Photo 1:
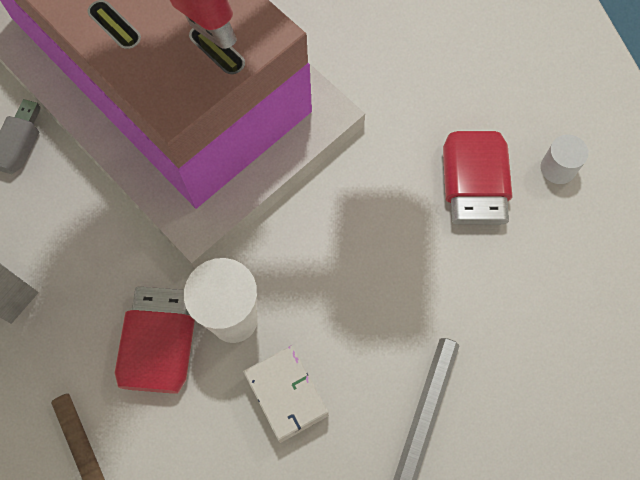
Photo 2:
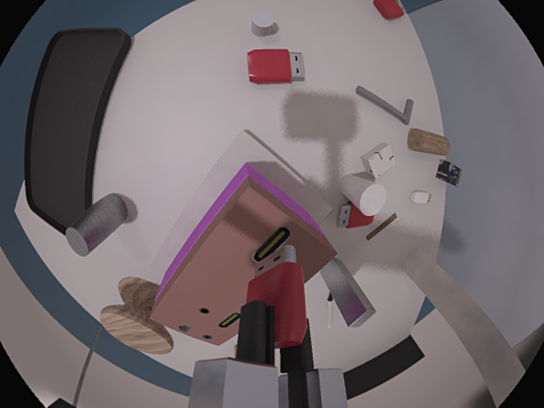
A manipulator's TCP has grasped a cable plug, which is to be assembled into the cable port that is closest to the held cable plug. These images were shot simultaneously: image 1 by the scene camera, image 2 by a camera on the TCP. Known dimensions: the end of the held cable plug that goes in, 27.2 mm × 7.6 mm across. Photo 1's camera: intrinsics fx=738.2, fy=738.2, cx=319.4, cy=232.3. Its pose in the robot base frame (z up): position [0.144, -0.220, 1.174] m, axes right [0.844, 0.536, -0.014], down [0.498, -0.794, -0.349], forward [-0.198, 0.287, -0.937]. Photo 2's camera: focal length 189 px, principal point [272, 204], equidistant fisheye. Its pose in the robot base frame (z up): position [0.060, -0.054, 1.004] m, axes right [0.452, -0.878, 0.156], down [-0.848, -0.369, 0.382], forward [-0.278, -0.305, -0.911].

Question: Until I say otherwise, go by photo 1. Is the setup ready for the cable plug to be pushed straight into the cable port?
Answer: Not yet. Tilt the cable plug's rear end 9° right and 15° towards the camera, pivoting on its tip. Then push it straight in.
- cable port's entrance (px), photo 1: [216, 48]
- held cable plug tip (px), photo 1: [212, 31]
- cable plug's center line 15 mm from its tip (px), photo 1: [199, 2]
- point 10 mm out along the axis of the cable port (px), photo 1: [213, 34]
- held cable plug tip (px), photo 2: [274, 258]
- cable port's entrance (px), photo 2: [271, 245]
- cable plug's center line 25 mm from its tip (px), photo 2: [273, 301]
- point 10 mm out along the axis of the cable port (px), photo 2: [274, 256]
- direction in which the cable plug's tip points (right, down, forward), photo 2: [0.03, -0.59, 0.81]
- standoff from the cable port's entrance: 0.0115 m
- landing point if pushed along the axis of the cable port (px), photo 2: [271, 245]
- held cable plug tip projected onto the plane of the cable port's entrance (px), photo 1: [217, 48]
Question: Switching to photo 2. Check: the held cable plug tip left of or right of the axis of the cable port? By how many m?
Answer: left, 0.0002 m
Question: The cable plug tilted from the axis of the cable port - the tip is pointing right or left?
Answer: right
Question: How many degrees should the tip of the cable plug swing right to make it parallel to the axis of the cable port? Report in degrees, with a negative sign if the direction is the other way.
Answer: -13
